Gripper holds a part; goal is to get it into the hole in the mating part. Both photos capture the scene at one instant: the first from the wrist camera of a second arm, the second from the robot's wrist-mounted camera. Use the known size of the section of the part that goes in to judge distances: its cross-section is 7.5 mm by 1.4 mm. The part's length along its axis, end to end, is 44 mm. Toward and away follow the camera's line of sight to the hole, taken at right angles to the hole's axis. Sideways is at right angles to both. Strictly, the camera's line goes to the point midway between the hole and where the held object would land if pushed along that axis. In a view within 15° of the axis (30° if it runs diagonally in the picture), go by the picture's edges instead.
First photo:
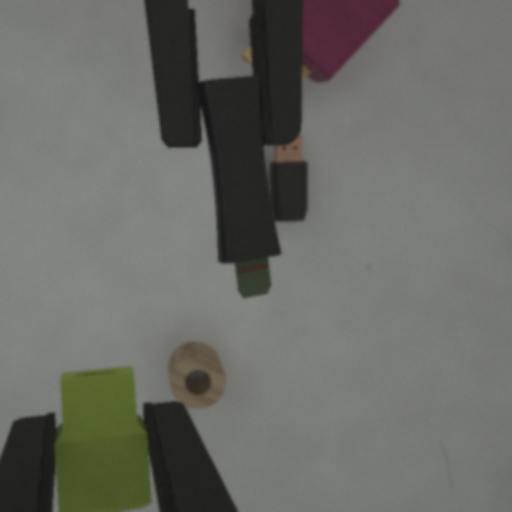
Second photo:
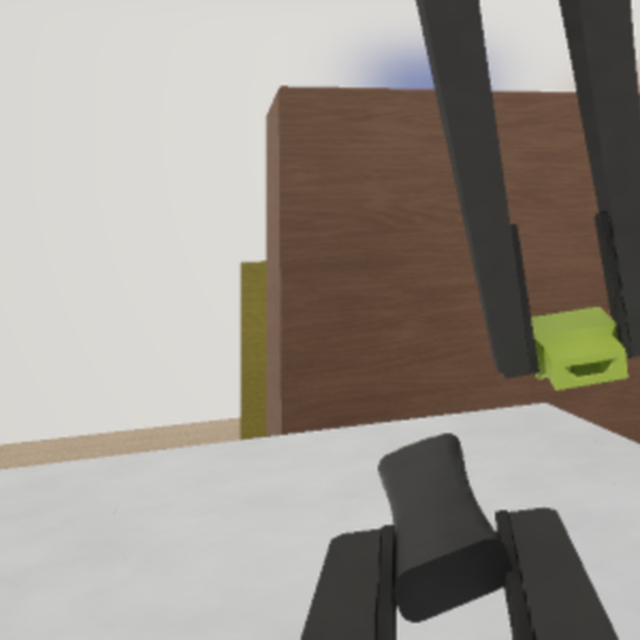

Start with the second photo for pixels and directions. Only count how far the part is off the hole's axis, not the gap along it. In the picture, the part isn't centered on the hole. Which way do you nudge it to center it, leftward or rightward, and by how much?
Rightward, 32.4 mm
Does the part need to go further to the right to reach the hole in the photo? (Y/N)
Y
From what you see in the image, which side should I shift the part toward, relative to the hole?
The right
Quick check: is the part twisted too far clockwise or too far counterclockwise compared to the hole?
counterclockwise
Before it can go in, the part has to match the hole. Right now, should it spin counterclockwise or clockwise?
clockwise
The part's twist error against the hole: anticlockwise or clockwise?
The twist error is anticlockwise.
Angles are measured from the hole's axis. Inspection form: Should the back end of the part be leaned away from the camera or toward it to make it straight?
The back end should be leaned 4° away from the camera.
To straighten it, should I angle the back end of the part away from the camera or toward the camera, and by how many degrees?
Away from the camera, 4 degrees
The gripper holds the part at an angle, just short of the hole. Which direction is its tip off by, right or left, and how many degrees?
Left, 5 degrees
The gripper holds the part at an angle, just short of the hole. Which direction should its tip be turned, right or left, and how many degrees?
Right, 5 degrees
